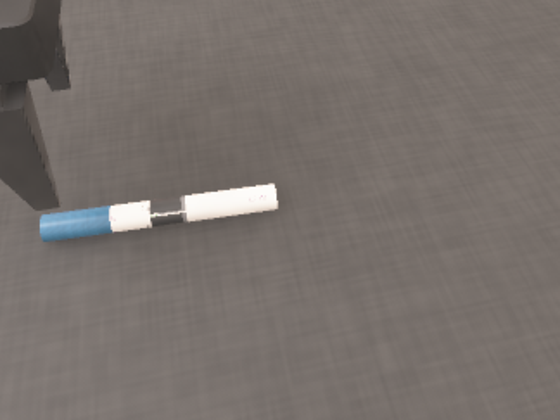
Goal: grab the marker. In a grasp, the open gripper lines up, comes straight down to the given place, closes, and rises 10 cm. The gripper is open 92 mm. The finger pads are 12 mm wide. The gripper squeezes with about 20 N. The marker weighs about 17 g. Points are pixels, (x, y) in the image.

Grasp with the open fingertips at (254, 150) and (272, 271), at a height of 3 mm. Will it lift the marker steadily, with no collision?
Yes.
